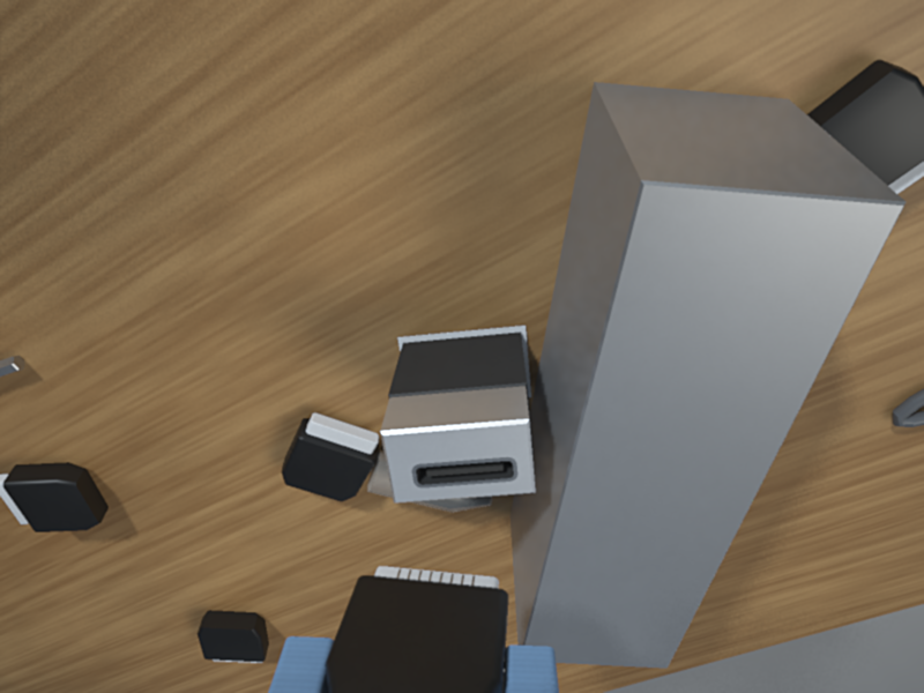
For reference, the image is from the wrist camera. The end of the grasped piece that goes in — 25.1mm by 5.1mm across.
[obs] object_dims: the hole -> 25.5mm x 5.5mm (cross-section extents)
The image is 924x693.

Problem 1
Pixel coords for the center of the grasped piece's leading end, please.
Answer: x=437, y=580

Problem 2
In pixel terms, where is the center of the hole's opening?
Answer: x=464, y=472

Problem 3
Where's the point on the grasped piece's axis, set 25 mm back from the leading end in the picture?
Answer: x=414, y=679

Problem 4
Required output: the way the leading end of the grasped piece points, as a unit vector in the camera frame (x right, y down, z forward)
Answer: [0.12, -0.36, 0.92]

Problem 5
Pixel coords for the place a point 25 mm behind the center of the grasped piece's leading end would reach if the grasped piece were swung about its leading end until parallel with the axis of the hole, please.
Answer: x=427, y=684

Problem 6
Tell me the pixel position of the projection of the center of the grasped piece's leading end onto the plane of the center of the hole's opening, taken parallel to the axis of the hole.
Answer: x=448, y=465

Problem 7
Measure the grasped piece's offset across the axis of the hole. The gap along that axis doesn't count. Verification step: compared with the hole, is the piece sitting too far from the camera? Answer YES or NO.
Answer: NO

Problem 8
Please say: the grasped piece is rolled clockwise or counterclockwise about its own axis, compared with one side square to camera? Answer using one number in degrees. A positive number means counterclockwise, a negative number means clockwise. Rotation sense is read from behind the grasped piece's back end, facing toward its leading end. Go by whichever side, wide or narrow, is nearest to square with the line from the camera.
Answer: 10

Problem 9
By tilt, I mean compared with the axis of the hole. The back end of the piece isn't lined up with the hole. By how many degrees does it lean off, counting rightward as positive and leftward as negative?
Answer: -5°

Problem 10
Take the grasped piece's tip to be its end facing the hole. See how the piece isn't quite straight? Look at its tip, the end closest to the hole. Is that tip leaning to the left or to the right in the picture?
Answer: Right

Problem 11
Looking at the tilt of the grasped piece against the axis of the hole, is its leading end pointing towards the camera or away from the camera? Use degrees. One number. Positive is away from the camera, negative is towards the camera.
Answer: 2

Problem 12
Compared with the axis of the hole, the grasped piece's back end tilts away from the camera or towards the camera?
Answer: Towards

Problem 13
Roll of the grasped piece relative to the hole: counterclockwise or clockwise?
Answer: Clockwise

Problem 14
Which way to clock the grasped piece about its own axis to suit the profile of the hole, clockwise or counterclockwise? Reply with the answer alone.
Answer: Counterclockwise
